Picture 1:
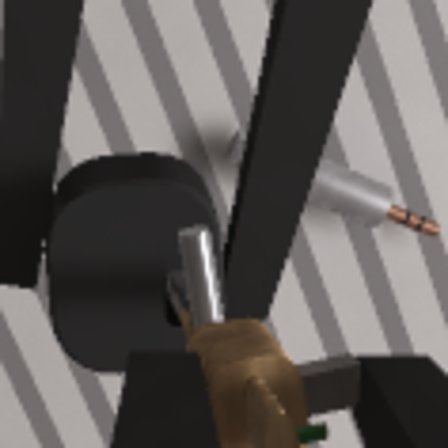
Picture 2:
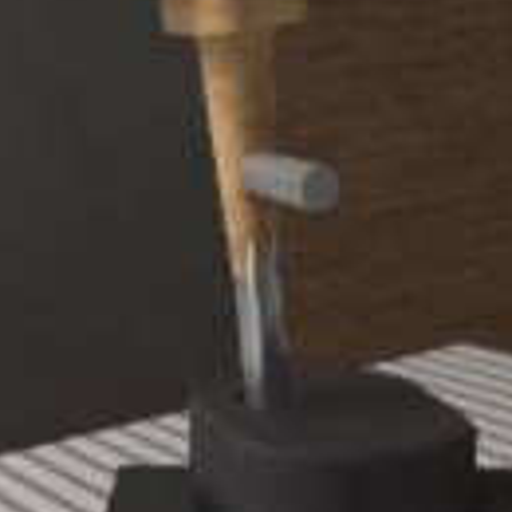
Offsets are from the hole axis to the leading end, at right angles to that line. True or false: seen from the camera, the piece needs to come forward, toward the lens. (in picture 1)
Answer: False
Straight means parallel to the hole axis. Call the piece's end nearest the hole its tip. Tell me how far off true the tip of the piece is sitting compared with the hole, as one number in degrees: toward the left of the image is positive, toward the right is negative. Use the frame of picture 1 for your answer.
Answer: 7°
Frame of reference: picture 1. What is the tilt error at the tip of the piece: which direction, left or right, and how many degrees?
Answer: Left, 7°
